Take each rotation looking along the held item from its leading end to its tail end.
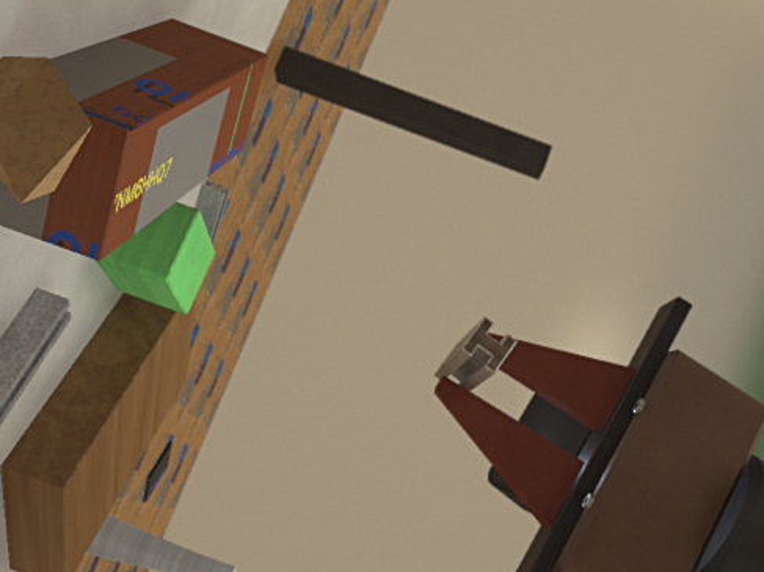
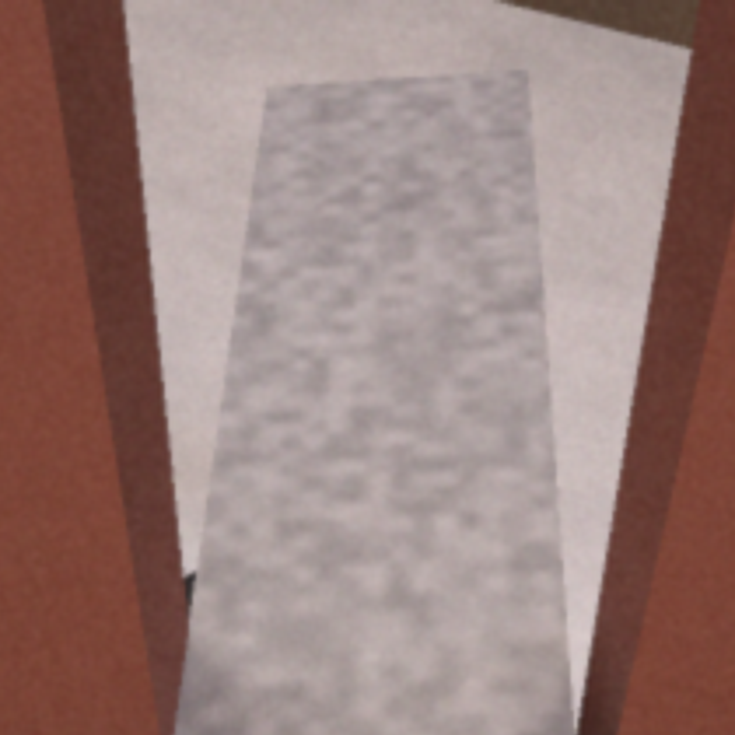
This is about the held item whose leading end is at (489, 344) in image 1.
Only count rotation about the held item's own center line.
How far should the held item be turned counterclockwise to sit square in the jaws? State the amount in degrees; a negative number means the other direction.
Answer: 4.8

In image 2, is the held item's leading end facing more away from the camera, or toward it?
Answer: away

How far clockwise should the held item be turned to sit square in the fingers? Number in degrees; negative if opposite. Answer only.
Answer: -4.8
